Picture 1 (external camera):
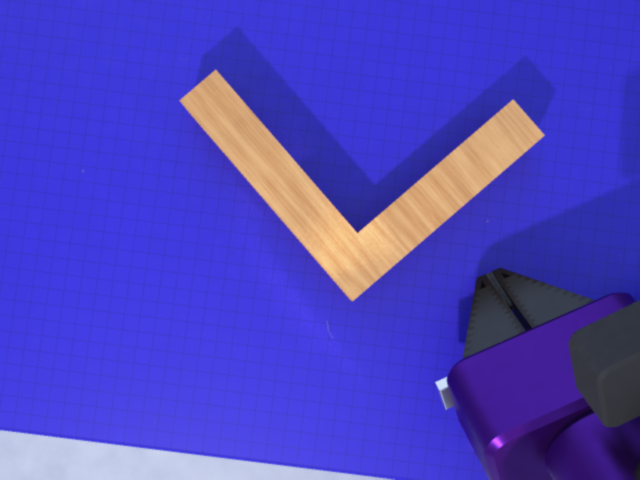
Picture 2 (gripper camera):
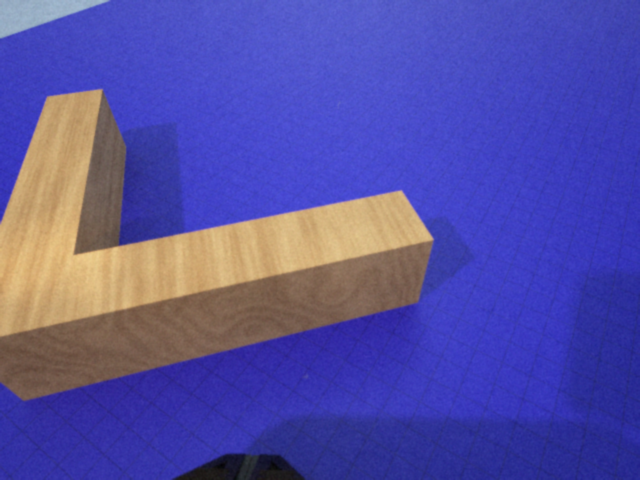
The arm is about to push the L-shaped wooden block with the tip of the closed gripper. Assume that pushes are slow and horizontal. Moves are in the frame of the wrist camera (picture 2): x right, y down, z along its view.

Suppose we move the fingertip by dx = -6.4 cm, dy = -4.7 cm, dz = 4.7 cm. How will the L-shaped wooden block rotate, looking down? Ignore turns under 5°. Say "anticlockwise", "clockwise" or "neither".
clockwise
